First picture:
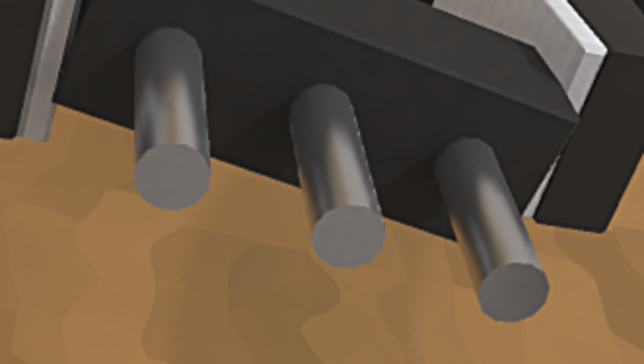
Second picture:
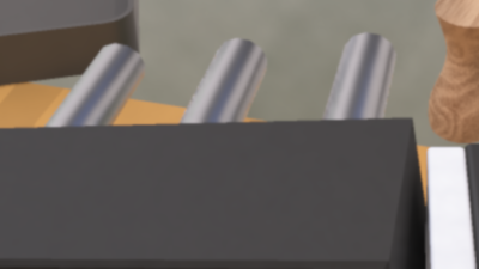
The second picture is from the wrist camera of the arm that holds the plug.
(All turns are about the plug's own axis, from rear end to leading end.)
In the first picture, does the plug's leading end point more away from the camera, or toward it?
Toward
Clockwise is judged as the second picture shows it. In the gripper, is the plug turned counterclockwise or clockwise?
Counterclockwise
